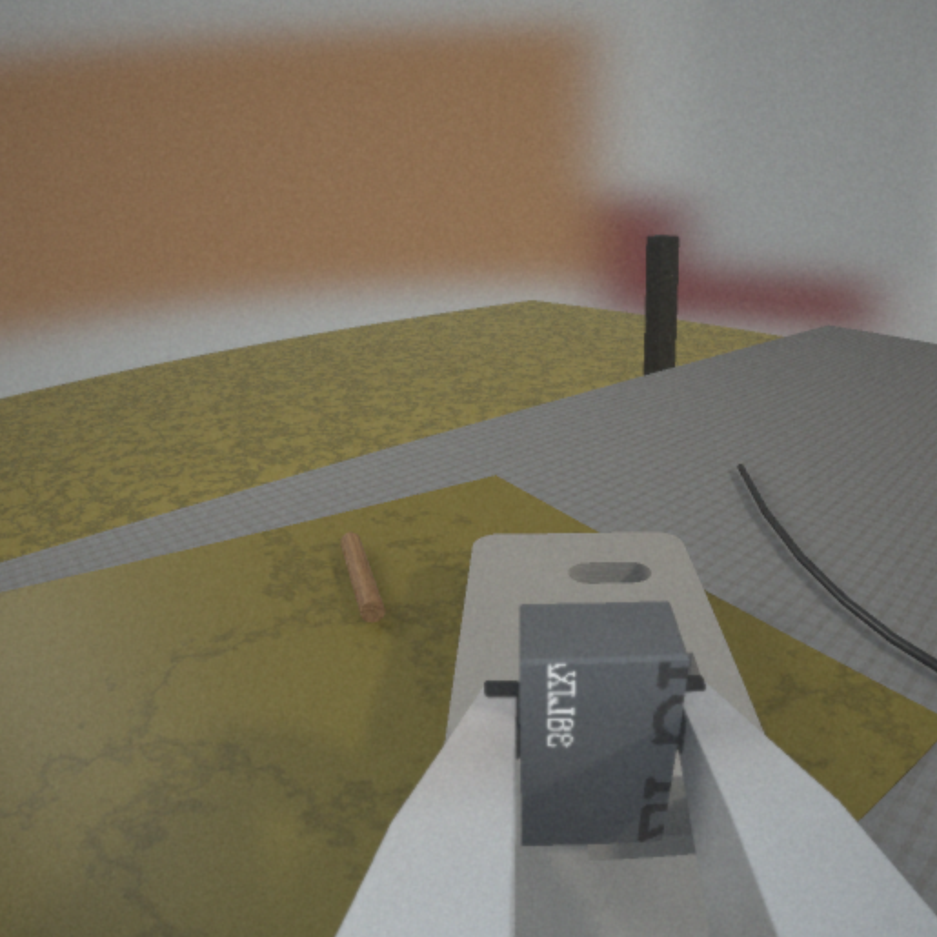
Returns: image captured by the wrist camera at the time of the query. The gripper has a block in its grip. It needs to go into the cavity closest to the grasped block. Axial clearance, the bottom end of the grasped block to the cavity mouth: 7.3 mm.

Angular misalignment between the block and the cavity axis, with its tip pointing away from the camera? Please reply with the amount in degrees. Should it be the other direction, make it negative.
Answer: -0.3
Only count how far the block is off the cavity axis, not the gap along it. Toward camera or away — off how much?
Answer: 8.0 mm toward the camera.
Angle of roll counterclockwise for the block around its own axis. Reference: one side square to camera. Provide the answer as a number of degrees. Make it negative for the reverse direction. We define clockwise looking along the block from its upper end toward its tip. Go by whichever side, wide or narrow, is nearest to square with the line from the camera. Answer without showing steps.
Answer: 6.8
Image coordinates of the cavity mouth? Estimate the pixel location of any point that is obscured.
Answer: (660, 815)
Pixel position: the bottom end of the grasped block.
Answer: (588, 813)
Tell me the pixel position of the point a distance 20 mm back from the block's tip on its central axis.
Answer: (593, 740)
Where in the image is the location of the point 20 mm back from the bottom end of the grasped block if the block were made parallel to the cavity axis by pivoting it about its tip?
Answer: (593, 740)
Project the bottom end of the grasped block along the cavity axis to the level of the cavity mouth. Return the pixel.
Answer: (587, 836)
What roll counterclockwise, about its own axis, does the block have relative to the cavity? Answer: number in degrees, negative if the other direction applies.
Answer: 0.0
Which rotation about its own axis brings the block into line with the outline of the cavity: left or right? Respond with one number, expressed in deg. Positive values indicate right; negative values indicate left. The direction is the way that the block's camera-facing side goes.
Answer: 0.0
